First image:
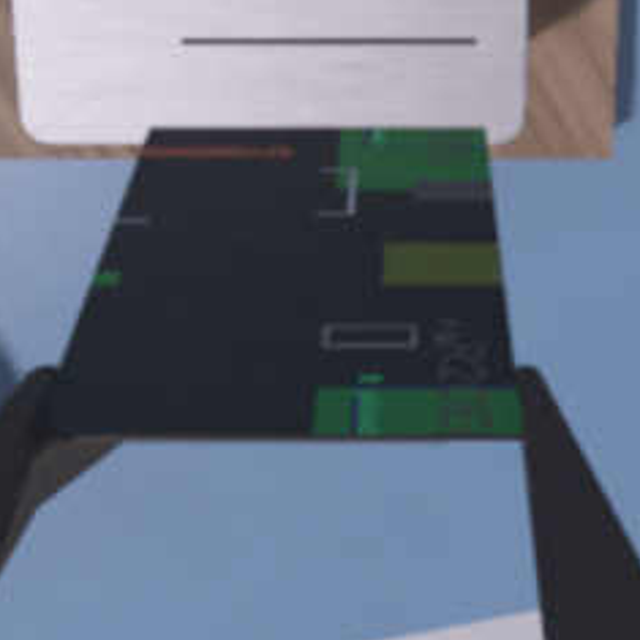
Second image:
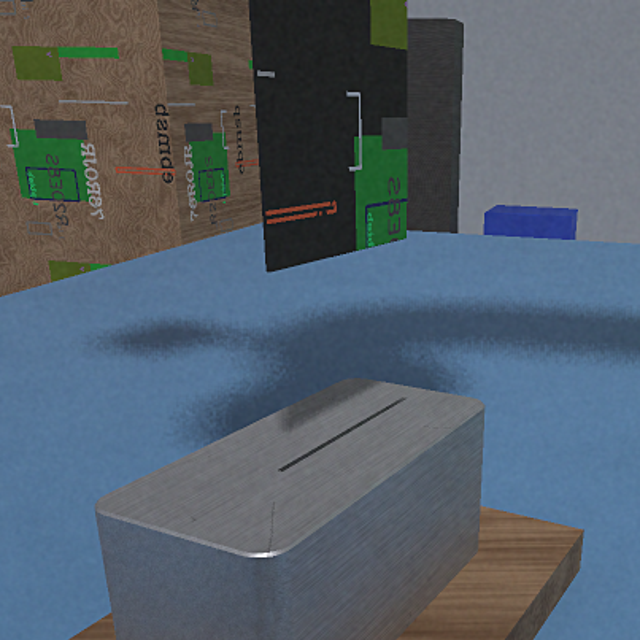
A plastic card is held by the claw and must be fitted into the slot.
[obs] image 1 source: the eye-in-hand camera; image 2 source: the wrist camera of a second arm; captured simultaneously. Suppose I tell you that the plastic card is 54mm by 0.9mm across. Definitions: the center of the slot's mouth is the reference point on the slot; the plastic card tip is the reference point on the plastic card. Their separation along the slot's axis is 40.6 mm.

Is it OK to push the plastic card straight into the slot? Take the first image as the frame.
Yes. It's lined up and straight, so push it straight in.
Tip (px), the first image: (317, 128)
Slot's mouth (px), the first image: (328, 41)
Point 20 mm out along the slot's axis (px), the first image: (323, 81)
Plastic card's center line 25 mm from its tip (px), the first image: (309, 196)
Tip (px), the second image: (345, 253)
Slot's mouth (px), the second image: (349, 430)
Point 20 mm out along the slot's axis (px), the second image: (347, 347)
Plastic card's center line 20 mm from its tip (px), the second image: (342, 153)
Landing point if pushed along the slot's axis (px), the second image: (349, 430)
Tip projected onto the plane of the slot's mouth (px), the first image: (329, 40)
